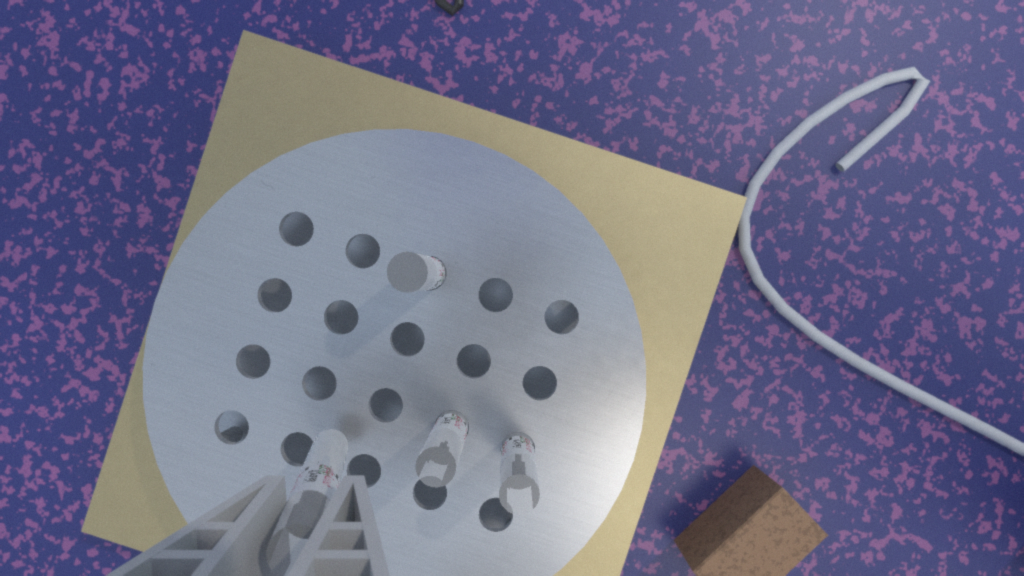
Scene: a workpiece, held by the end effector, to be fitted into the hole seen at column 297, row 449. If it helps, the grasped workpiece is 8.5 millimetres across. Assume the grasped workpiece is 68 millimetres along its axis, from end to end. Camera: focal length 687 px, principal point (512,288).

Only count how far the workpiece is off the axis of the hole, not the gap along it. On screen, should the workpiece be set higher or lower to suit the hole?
lower
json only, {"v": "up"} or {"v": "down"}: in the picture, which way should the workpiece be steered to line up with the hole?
{"v": "down"}
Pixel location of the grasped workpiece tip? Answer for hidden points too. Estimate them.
(330,445)
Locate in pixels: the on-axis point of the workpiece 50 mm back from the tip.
(309,512)
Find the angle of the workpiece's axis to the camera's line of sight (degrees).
13.7 deg
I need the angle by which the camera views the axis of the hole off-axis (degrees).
21.9 deg
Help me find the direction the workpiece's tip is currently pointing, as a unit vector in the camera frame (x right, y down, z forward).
[-0.18, -0.01, 0.98]
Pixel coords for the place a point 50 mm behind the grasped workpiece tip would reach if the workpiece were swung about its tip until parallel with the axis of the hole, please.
(254,515)
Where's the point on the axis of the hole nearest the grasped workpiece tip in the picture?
(285,459)
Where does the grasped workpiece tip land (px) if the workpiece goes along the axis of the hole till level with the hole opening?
(340,435)
